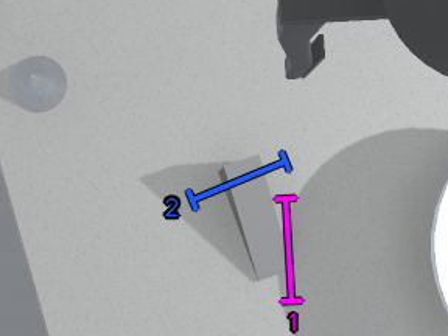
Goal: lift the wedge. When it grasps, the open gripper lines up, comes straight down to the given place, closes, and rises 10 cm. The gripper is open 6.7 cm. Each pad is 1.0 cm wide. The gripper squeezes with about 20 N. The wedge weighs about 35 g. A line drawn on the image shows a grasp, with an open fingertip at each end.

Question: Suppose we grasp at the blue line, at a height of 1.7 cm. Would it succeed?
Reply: Yes.
